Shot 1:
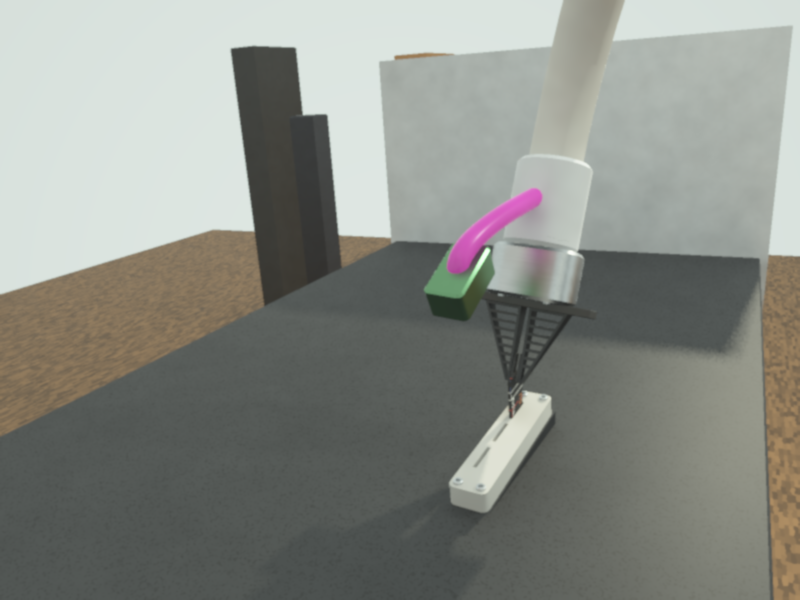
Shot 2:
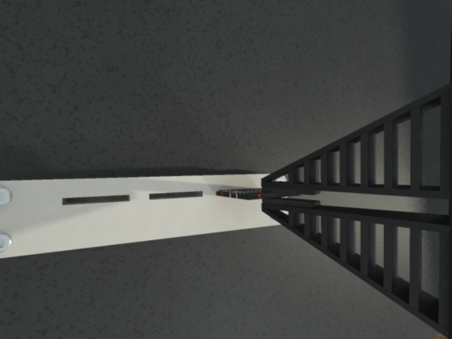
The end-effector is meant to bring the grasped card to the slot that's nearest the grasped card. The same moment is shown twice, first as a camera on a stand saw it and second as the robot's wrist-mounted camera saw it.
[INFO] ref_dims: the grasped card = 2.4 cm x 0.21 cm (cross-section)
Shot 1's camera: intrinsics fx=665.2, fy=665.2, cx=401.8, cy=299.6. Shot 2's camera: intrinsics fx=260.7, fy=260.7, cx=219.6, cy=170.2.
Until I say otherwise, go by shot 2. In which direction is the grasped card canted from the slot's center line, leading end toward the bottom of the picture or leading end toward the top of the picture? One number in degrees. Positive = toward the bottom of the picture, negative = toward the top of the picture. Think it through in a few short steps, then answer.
Leading end at (238, 191)
30 mm back along its center line: (272, 194)
If it were straight, that would be at (273, 193)
The difference has a component of 1.3 px toward the bottom of the picture
At about 2.55 px/mm, that's 1.3 / 2.55 = 0.5 mm
Its back end leans asin(0.5 / 30) = 1° that way, so its leading end points toward the top of the picture
Final answer: -1
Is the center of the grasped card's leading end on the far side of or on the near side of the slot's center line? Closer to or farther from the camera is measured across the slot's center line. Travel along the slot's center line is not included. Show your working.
Shot 2: leading end at (238, 191), slot at (241, 191)
Shot 1: leading end at (516, 410), slot at (516, 409)
Let g be the gap along the axis, d the offset away from shot 2's camera, and s the offset downward in shot 2
s ≈ 0.1 mm
In shot 2 it looks -1.4 mm out along the axis: 0.47 g + 0.88 d = -1.4
In shot 1 it looks -0.6 mm out along the axis: 0.85 g + 0.46 d - 0.25 s = -0.6
Solving: g = 0.3 mm, d = -1.7 mm
Final answer: Near side
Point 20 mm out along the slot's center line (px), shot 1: (515, 387)
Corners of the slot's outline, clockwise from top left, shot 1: (520, 401), (524, 402), (512, 418), (509, 417)
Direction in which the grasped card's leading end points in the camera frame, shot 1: [0.09, 0.92, 0.38]
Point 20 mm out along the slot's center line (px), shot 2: (262, 192)
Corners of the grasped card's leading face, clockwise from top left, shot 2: (215, 191), (258, 188), (259, 192), (216, 195)
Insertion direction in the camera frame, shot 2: [-0.39, 0.05, 0.92]
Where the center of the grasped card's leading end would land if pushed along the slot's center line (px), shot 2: (238, 191)
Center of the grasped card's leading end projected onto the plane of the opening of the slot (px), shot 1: (516, 411)
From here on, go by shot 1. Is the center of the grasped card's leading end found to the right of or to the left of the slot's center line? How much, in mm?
0.7 mm left
